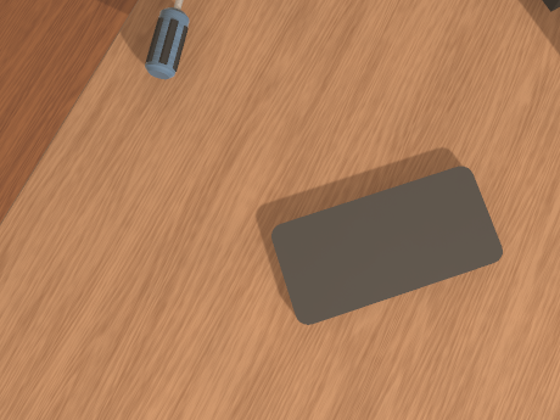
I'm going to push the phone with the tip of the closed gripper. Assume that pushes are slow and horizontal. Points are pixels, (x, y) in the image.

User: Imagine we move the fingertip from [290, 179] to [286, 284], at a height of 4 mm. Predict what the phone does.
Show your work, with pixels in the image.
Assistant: In the image, it goes mostly down.
The center of mass is at [386, 244].
The push's line passes left of the center of mass.
Pushing down, left of the center of mass, turns it counterclockwise.
Answer: It slides, and turns counterclockwise by about 25° (seen from above).
